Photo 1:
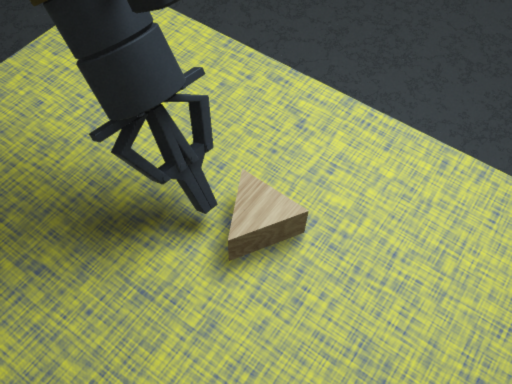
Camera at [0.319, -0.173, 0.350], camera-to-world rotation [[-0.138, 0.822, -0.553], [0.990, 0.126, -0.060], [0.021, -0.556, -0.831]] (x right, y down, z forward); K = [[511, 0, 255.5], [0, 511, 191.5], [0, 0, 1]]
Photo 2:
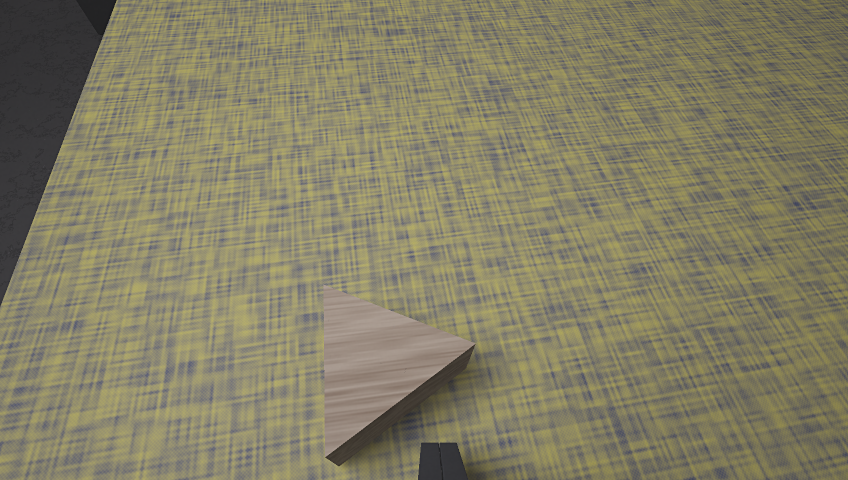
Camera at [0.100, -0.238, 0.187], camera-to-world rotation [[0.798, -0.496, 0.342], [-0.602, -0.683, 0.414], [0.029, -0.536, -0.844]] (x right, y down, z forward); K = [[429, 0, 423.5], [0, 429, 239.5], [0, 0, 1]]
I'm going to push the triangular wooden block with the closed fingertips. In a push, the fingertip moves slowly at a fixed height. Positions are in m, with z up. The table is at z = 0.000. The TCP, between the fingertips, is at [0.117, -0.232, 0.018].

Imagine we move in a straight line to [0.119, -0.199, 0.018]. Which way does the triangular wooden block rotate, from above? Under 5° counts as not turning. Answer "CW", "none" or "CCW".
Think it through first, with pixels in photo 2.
The push goes from [438, 462] to [390, 383].
In photo 2, it goes mostly up.
The center of mass is at [378, 368].
The push's line passes through the center of mass.
Pushing up, through the center of mass, slides it with almost no turn.
Answer: none
